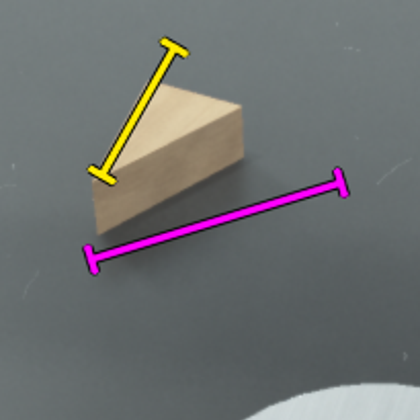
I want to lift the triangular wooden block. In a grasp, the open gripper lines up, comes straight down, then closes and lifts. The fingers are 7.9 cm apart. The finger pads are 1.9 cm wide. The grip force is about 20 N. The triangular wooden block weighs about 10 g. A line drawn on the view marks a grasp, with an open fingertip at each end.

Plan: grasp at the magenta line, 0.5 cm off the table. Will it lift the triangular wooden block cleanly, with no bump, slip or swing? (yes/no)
no
